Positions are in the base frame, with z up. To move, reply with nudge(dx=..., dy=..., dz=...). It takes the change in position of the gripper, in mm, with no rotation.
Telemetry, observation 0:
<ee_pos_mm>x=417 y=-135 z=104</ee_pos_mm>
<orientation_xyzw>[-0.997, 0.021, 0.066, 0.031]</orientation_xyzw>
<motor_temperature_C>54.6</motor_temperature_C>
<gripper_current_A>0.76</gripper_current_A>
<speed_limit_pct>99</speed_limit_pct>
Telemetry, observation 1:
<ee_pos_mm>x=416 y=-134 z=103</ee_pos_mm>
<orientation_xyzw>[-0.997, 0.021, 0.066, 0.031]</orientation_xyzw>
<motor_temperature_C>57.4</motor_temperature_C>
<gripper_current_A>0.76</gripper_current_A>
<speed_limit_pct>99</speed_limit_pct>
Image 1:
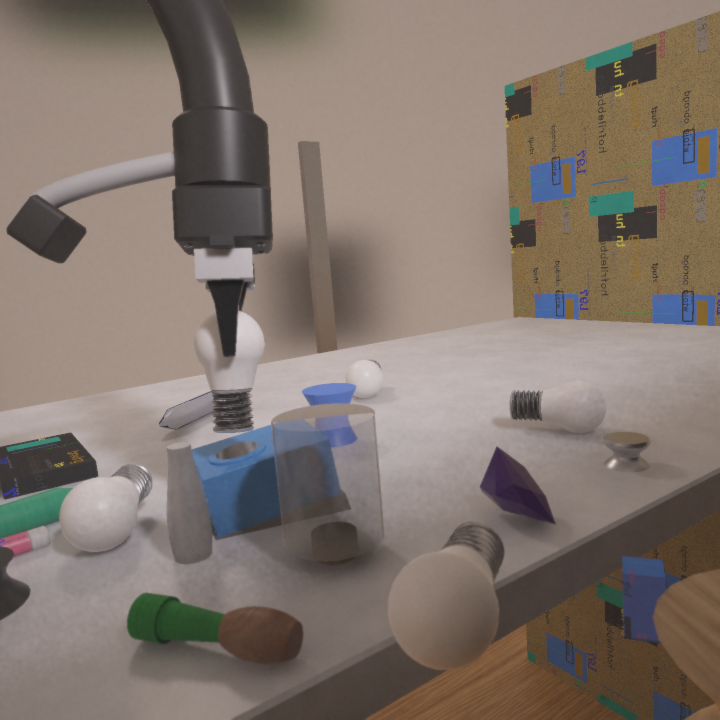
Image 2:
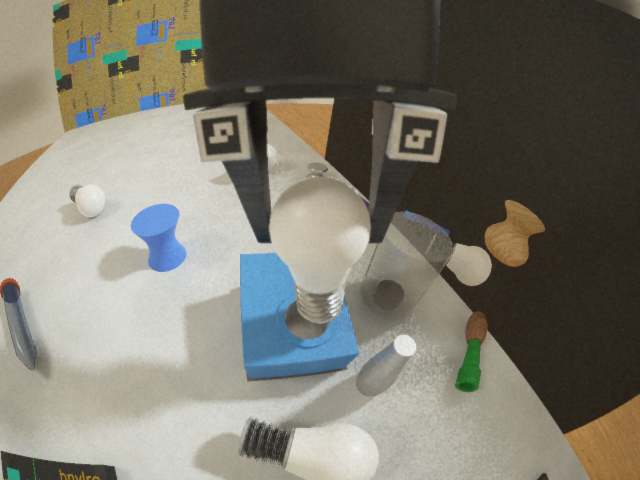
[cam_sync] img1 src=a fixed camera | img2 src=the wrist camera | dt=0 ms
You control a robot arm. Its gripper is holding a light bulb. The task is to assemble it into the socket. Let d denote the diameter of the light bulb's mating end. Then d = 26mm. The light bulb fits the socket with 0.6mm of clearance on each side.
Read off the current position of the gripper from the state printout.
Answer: x=416 y=-134 z=103

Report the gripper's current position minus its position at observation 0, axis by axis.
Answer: x=-1 y=1 z=-1
